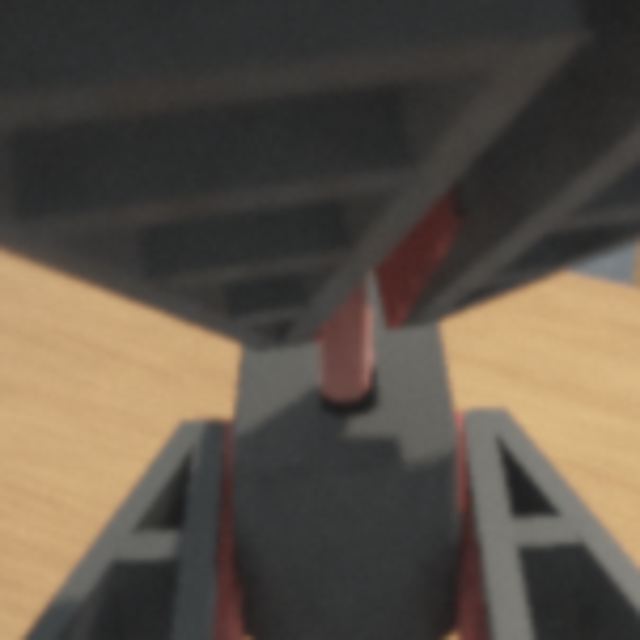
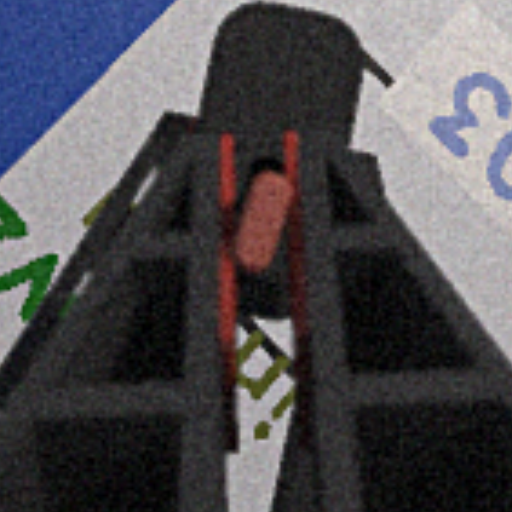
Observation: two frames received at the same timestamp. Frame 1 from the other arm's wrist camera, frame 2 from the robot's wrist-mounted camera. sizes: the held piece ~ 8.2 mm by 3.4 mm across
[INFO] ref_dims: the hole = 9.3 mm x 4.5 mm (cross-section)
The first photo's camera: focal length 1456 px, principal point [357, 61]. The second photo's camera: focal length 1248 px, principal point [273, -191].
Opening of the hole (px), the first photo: [348, 386]
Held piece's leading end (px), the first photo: [347, 378]
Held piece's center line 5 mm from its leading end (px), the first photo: [344, 318]
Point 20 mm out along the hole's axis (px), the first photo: [341, 140]
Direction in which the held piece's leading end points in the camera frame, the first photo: [0.04, 0.96, 0.29]
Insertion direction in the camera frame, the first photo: [0.03, 0.96, 0.28]
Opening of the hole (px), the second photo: [264, 200]
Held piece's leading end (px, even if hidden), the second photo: [260, 215]
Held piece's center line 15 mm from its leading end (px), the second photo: [261, 218]
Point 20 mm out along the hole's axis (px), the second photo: [268, 204]
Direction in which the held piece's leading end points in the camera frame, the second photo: [-0.01, 0.29, 0.96]
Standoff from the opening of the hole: 1.5 mm
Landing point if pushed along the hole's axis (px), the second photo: [260, 214]
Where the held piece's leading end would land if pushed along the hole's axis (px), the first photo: [348, 395]
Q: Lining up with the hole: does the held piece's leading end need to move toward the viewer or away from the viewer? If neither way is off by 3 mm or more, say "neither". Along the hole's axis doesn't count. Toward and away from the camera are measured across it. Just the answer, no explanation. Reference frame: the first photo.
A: neither
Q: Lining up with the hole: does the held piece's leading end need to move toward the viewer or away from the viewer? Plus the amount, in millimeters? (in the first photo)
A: 1.4 mm away
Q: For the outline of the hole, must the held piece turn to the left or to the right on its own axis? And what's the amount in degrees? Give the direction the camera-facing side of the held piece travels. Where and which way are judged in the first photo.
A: 7° right
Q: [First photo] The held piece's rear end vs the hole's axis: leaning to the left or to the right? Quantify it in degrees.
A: 1° left
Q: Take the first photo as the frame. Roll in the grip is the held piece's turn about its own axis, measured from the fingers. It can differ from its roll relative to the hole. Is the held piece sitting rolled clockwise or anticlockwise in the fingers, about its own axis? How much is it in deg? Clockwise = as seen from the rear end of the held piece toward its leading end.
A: 20° clockwise
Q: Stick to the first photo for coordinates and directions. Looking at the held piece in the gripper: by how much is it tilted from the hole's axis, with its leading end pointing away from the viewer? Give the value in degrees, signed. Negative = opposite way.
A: 0
